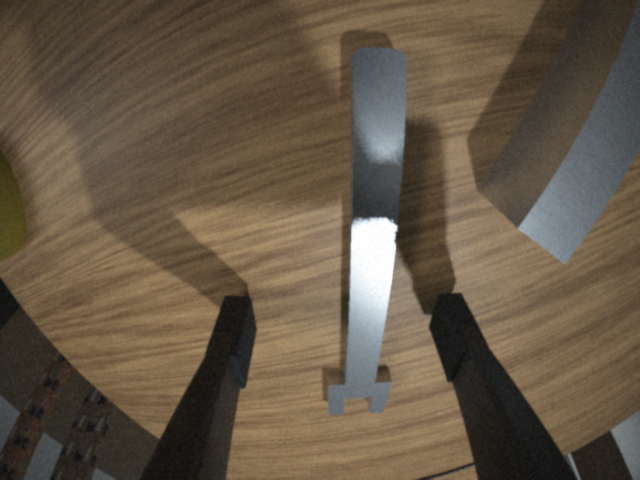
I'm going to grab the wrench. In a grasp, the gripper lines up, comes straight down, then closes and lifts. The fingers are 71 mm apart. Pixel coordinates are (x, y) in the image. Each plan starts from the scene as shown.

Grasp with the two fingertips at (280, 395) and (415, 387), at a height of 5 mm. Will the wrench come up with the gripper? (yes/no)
yes

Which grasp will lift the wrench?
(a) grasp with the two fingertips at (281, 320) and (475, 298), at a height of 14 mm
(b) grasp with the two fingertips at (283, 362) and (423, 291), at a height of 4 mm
(b)

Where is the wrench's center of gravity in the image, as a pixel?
(366, 313)

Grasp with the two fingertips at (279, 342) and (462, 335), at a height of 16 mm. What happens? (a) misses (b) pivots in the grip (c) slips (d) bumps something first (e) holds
a

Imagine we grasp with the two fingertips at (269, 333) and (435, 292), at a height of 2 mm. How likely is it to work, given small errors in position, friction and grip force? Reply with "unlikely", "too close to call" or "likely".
likely
